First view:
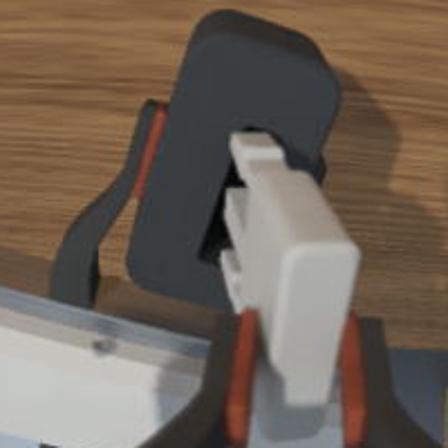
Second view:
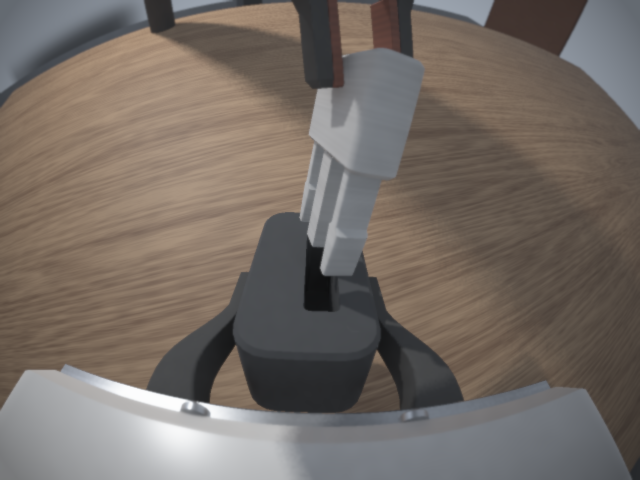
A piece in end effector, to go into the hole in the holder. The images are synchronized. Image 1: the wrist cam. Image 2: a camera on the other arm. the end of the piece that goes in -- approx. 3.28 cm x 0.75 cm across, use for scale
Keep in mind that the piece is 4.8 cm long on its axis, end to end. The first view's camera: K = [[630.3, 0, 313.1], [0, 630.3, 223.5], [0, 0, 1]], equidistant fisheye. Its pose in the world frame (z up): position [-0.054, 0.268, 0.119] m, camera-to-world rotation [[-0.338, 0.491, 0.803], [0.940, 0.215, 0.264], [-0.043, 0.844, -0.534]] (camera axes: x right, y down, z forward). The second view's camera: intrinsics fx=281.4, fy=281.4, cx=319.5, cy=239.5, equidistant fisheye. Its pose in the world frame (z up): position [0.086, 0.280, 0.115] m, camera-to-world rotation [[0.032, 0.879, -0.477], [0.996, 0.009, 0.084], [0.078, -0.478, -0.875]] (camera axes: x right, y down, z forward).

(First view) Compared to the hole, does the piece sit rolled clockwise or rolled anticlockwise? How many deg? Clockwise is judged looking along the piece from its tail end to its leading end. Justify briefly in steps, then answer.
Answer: Across its leading end, its midline runs from [225, 201] to [261, 201]
Matched to the hole, that would run from [226, 197] to [260, 205]
So it's rolled about 14° anticlockwise
So: anticlockwise, 14°
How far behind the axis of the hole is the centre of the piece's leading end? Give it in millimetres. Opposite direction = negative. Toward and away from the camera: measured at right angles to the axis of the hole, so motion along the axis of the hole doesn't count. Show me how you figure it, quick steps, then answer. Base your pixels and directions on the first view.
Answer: The first view: leading end at [243, 201], hole at [237, 201]
The second view: leading end at [322, 242], hole at [321, 266]
Let g be the gap along the axis, d the offset away from the first view's camera, and s the offset to the right in the first view
s ≈ 1.3 mm
In the first view it looks 0.1 mm out along the axis: 0.46 g + 0.89 d - 0.01 s = 0.1
In the second view it looks 6.6 mm out along the axis: 0.8 g - 0.55 d + 0.25 s = 6.6
Solving: g = 5.9 mm, d = -2.9 mm
So: -2.9
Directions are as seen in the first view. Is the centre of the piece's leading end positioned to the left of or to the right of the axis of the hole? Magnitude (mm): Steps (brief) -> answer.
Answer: Leading end at [243, 201], hole at [237, 201]
Gap along the axis ≈ 5.9 mm
Pushed straight in, it lands at [243, 188]
Its miss has a component of 6.0 px to the right
Scale that way ≈ 4.73 px/mm
Offset = 6.0 / 4.73 = 1.3 mm
So: right, 1.3 mm
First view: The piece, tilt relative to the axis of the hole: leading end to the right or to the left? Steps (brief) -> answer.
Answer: Leading end at [243, 201]
30 mm back along its center line: [278, 286]
If it were straight, that would be at [250, 287]
The difference has a component of 27.8 px to the right
At about 6.18 px/mm, that's 27.8 / 6.18 = 4.5 mm
Its tail end leans asin(4.5 / 30) = 9° that way, so its leading end points to the left
So: left
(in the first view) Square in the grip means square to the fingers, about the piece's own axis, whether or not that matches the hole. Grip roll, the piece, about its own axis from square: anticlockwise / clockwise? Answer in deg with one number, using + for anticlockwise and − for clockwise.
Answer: -6
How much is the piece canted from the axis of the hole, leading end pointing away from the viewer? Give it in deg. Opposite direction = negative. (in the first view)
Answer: -1
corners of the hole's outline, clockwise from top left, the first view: [244, 123], [284, 136], [232, 270], [195, 260]
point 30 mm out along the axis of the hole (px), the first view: [242, 282]
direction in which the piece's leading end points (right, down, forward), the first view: [-0.28, -0.49, 0.83]
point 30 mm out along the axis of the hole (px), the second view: [328, 158]
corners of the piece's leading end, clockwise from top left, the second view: [299, 216], [321, 218], [353, 275], [323, 275]
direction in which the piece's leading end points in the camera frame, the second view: [-0.20, 0.86, 0.48]
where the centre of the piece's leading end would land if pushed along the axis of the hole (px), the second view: [321, 259]
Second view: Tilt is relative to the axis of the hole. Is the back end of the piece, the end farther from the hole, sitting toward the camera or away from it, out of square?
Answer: Away from it
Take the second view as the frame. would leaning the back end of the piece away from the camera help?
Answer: no
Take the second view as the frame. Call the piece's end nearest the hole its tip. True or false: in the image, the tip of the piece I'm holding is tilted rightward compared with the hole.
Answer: False
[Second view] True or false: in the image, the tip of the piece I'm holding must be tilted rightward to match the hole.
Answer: True
